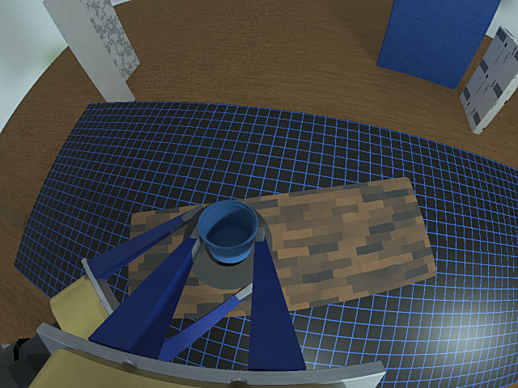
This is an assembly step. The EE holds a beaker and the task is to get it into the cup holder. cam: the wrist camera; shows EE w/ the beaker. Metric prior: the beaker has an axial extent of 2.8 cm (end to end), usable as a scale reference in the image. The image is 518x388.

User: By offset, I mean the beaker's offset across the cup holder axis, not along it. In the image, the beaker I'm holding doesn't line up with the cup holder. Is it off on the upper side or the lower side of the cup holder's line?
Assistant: lower
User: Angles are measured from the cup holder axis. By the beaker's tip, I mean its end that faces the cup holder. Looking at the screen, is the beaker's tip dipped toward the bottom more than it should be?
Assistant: Yes
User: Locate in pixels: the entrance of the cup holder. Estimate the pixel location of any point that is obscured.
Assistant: (227, 243)
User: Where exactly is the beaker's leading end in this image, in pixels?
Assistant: (230, 244)
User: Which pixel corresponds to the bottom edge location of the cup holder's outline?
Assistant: (227, 266)
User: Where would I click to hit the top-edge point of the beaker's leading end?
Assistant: (231, 226)
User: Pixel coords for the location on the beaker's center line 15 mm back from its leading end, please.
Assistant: (229, 233)
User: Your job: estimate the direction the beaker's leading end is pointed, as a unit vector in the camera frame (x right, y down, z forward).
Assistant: [-0.02, 0.69, 0.72]
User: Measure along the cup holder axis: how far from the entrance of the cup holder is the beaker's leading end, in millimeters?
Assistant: Hard to tell when looking along the axis: probably 0 to 22 mm. A look from the side would settle it.
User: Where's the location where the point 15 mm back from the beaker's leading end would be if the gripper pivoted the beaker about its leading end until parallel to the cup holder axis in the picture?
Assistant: (229, 242)
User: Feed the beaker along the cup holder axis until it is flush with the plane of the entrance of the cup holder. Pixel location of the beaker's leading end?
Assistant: (232, 245)
